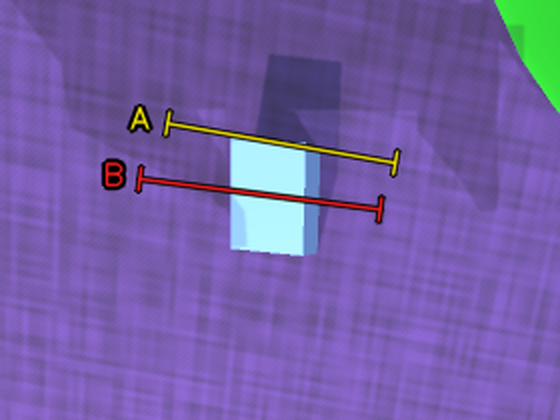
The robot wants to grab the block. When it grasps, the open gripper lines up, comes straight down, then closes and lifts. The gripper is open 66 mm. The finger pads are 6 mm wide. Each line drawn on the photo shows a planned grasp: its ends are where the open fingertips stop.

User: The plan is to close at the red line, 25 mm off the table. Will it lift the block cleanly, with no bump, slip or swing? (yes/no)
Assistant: no
